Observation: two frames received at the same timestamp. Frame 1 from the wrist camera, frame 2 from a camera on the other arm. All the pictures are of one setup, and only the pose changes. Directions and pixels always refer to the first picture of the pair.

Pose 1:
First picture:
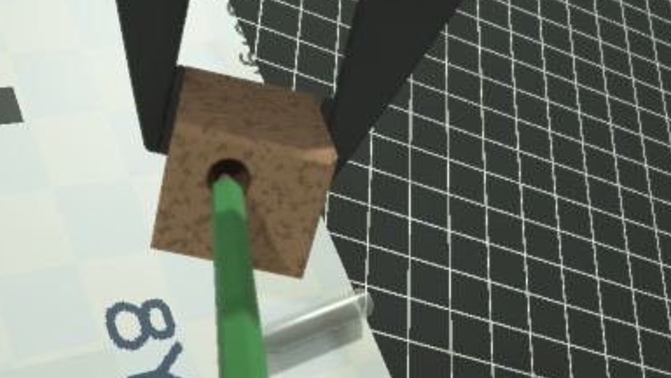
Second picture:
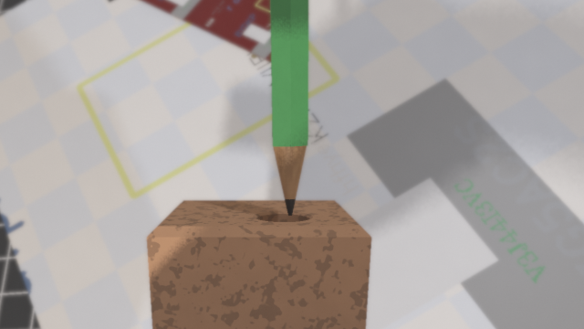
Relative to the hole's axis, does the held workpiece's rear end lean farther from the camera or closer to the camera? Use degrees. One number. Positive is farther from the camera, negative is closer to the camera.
-1
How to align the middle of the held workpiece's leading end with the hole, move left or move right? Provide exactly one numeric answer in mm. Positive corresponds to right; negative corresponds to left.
0.9
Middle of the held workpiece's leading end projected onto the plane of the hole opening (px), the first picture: [224, 173]

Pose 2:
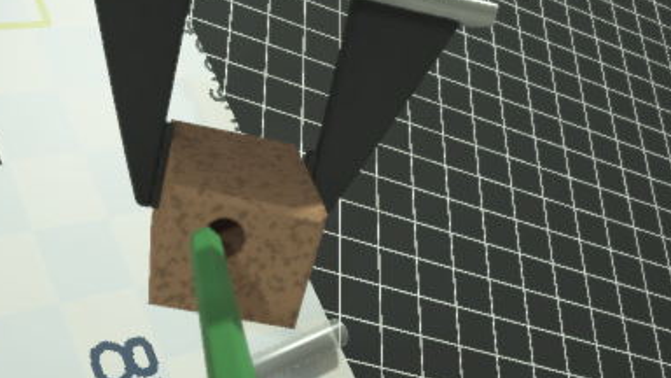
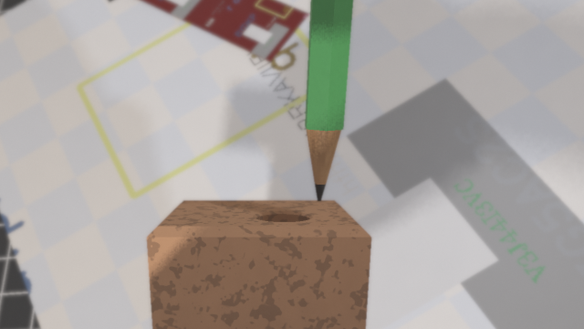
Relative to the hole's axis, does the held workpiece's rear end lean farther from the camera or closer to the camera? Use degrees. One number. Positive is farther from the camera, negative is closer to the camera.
-7
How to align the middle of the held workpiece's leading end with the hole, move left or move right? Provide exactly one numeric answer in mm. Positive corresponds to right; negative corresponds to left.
4.9
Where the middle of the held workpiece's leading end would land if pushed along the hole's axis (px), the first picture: [201, 221]
